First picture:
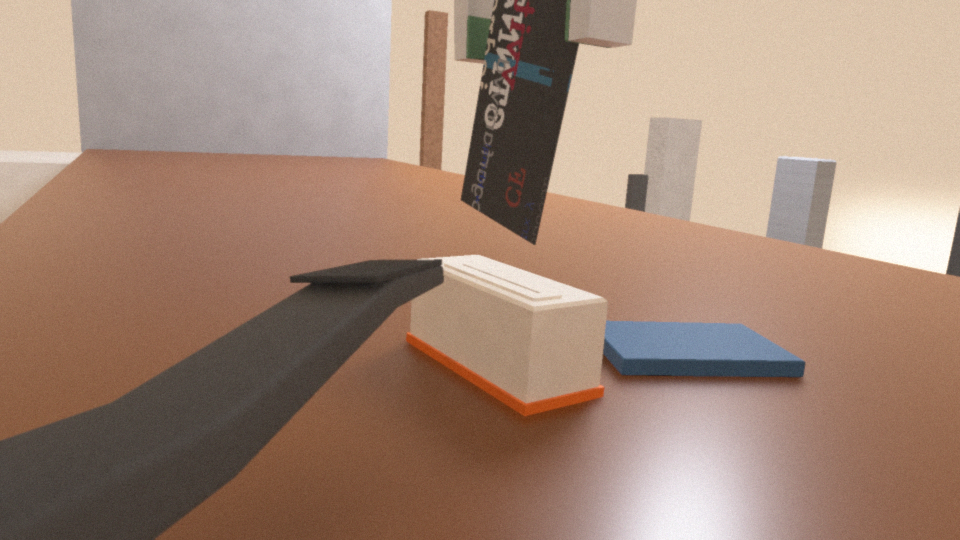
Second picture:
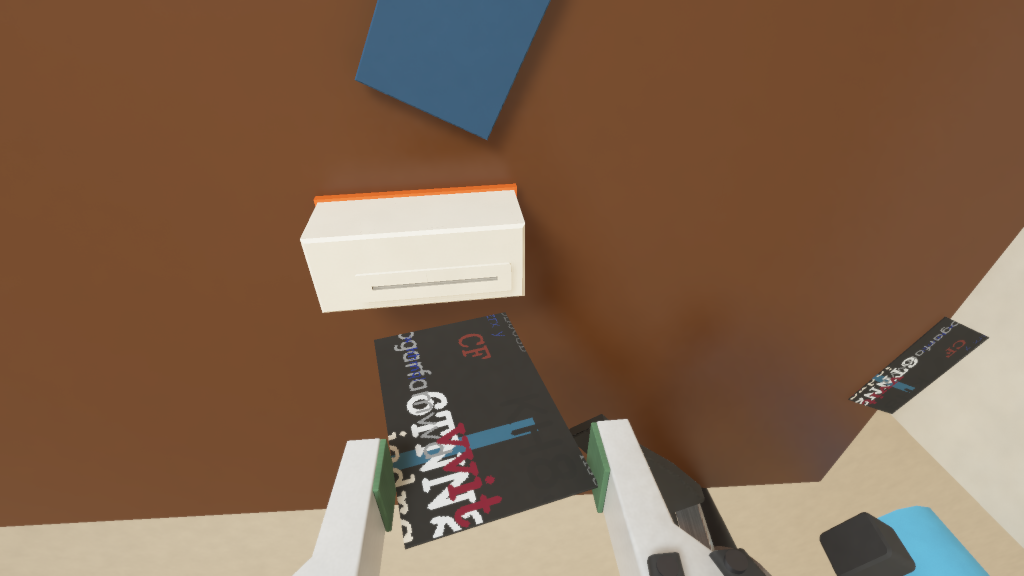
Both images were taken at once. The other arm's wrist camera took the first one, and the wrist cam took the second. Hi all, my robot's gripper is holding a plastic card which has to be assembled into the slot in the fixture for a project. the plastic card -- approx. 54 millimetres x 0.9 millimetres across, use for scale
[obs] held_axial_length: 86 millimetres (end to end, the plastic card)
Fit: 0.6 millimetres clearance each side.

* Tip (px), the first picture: [495, 221]
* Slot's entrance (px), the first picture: [498, 277]
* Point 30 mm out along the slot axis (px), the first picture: [502, 206]
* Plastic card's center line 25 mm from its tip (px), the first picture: [506, 161]
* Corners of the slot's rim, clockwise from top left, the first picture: [461, 264], [465, 264], [540, 292], [536, 292]
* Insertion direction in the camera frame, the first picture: [-0.06, 0.98, 0.21]
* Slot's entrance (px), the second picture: [435, 283]
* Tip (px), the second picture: [441, 326]
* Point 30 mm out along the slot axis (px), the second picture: [435, 325]
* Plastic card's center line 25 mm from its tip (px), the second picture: [455, 366]
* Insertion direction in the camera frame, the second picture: [-0.12, -0.58, 0.80]
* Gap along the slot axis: 24.4 mm
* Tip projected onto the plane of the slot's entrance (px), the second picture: [441, 292]
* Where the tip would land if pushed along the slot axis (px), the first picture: [491, 279]
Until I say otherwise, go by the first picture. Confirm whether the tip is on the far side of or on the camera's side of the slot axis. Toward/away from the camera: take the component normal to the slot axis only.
Camera's side
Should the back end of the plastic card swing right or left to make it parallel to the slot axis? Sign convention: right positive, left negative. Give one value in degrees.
-7
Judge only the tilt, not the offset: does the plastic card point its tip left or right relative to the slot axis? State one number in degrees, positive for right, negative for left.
-7
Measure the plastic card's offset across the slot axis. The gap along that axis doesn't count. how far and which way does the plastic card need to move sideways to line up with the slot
2.7 mm right
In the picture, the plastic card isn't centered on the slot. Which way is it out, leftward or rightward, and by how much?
Leftward, 2.7 mm
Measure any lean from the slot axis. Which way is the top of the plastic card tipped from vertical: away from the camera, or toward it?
toward
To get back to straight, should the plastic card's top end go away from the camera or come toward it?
Away
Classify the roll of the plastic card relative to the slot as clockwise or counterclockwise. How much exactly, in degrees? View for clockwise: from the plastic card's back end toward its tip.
0 degrees
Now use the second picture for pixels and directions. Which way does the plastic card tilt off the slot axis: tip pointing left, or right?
Left
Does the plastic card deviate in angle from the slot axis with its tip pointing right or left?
Left
